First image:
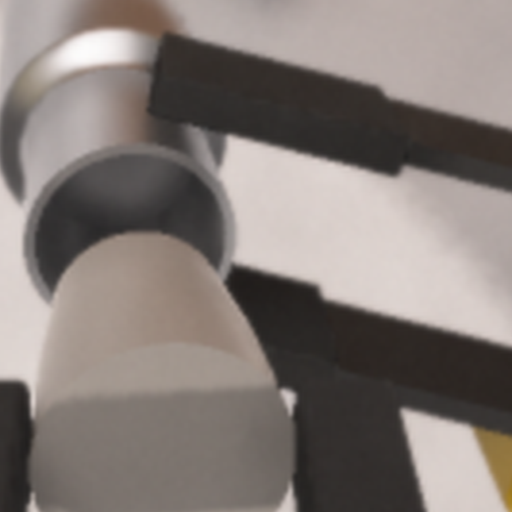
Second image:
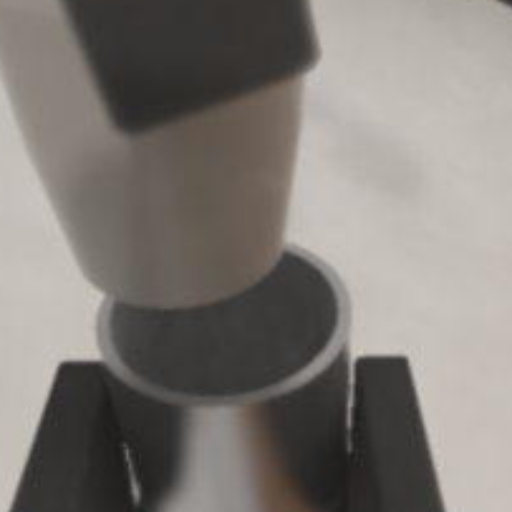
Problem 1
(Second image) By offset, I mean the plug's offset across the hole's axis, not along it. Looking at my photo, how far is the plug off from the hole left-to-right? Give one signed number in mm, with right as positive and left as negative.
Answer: -3 mm
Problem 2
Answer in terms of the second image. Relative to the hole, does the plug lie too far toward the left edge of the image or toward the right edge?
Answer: It lies too far toward the left edge.
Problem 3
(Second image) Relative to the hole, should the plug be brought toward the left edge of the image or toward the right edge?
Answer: It should be brought toward the right edge.
